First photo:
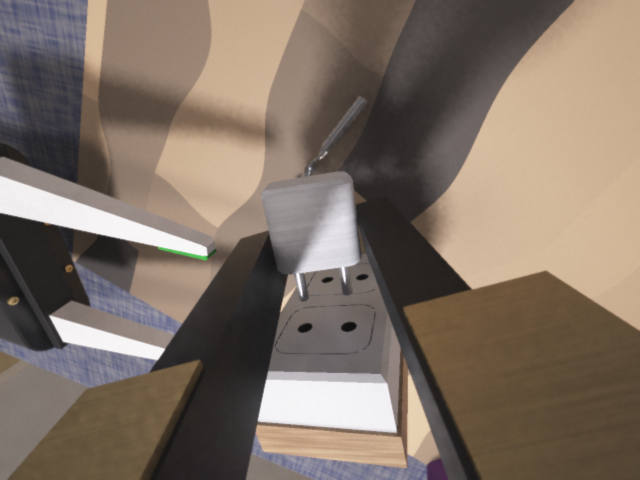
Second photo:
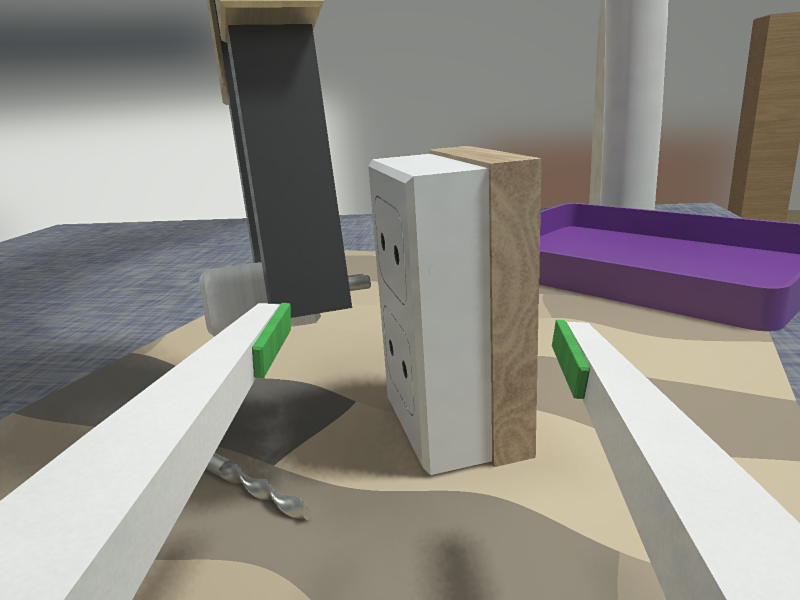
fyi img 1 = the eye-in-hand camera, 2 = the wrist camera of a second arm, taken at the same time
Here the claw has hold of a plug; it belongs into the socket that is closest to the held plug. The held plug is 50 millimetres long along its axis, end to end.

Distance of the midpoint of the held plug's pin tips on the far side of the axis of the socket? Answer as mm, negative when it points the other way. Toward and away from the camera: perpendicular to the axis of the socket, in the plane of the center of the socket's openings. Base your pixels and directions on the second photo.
2
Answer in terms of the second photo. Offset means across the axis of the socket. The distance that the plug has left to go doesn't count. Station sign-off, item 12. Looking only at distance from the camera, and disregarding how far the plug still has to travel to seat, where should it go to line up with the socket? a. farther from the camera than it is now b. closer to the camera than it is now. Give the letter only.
b
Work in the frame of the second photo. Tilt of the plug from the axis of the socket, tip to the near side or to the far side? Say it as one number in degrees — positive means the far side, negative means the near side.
-4
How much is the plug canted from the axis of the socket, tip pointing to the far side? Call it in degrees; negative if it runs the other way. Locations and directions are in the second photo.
-4
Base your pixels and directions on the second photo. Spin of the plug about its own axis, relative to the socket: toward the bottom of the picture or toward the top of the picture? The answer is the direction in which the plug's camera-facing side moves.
up
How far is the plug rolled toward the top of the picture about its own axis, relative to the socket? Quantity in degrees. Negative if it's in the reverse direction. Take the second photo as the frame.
15
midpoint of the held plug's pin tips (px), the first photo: (325,296)
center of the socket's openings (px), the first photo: (326,327)
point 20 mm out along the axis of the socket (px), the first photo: (315,285)
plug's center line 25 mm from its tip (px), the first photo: (316,242)
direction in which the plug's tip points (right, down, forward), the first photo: [0.15, 0.92, 0.35]
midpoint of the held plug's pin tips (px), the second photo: (367,280)
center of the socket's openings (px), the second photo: (389,248)
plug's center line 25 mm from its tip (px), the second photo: (291,290)
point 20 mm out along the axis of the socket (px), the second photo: (329,255)
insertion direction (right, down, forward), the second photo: [0.96, -0.15, 0.22]
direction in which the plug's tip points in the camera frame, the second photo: [0.98, -0.14, 0.15]
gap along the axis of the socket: 9 mm
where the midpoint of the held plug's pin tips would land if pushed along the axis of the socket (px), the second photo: (392,276)
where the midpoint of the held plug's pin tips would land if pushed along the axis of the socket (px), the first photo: (330,313)
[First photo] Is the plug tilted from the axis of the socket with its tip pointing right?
no
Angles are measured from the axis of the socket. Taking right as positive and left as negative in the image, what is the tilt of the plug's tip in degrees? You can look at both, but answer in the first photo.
-4°
